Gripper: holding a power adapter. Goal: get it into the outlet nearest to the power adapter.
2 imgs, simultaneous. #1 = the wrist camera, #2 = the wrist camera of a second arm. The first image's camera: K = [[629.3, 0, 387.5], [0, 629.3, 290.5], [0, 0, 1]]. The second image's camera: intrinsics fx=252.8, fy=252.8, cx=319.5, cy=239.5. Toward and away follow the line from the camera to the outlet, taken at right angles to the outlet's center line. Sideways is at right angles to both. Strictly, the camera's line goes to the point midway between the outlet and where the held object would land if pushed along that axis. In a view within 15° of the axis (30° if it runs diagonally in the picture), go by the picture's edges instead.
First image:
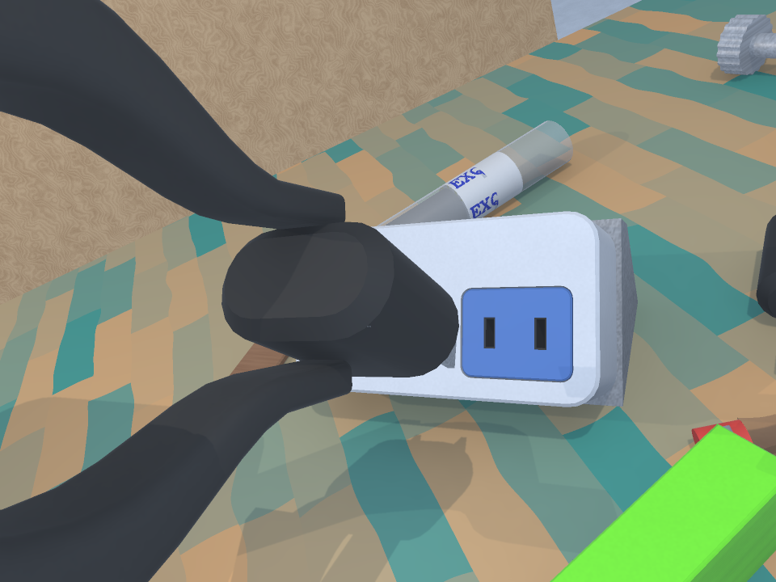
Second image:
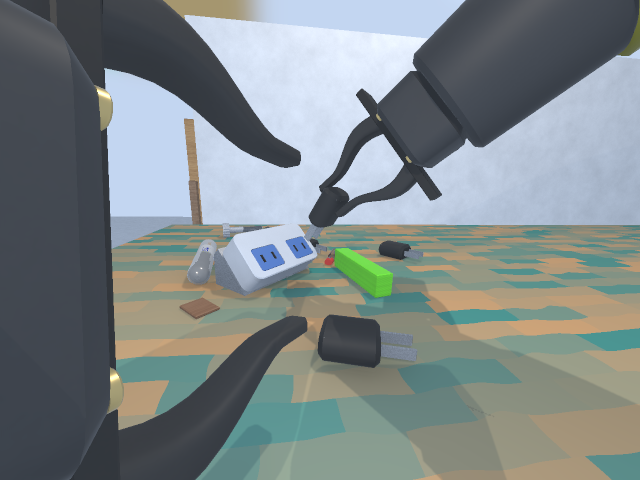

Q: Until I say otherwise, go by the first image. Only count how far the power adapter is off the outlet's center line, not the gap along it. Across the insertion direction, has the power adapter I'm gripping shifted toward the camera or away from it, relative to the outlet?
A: It has shifted away from the camera.
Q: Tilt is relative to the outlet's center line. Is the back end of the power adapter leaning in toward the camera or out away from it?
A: toward
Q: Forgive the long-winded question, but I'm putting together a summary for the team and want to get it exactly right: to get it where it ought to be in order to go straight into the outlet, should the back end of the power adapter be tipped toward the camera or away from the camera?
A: Away
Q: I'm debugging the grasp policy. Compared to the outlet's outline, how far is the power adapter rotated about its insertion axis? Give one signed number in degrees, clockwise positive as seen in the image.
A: -2°
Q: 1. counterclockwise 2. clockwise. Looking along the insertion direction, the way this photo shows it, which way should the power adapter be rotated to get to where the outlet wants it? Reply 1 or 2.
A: 2
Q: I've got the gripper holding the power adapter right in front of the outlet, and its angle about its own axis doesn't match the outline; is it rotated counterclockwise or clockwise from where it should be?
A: It's rotated 2° counterclockwise from where it should be.
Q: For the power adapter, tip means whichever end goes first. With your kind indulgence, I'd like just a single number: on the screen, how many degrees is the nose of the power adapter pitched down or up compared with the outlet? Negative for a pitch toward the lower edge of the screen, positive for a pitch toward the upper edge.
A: -14°
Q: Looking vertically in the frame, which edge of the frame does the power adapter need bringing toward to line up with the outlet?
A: The top edge
